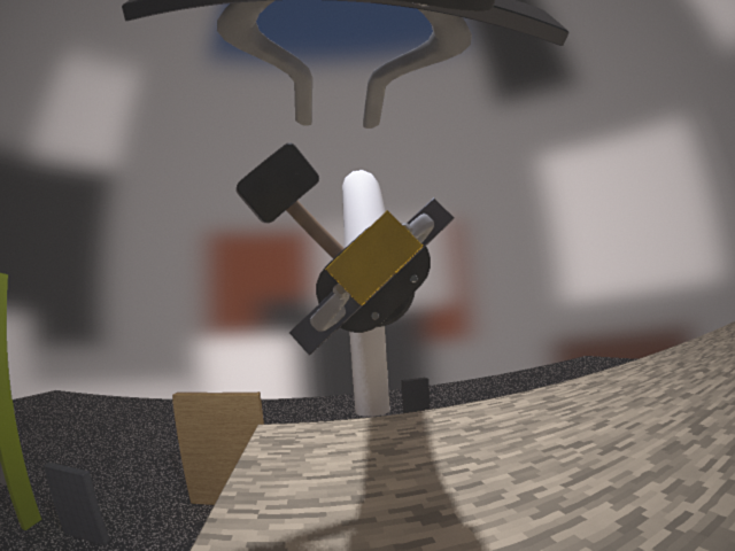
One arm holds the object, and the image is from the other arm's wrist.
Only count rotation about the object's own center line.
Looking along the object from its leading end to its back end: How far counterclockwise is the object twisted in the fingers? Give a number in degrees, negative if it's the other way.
0.6
